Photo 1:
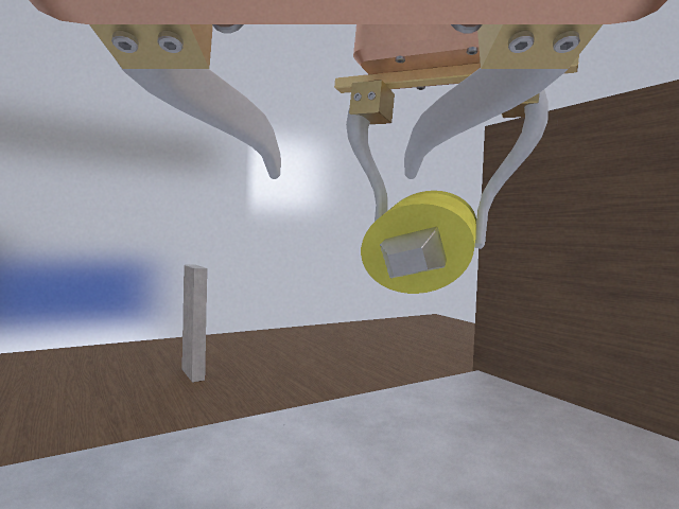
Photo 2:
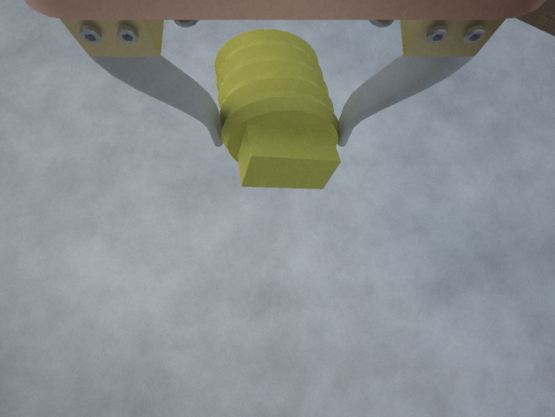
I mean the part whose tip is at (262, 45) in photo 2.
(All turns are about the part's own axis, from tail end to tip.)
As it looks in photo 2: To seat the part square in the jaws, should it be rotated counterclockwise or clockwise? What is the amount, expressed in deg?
counterclockwise, 16°

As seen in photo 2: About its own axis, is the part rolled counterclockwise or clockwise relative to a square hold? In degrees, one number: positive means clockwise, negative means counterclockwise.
+16

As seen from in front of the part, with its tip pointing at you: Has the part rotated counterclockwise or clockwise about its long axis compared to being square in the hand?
counterclockwise
